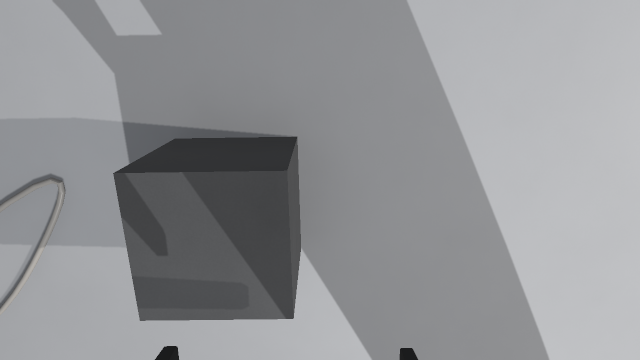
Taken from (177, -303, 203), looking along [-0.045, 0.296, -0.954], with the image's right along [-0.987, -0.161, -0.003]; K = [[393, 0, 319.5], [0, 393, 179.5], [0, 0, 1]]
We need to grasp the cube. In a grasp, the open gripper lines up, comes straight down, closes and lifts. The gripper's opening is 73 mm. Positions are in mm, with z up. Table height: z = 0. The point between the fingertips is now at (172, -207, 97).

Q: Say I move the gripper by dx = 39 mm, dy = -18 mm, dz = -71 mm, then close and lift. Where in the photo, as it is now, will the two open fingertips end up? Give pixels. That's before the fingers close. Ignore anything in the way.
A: (151, 210) and (301, 211)

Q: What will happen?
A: It's held firmly, and lifts cleanly.
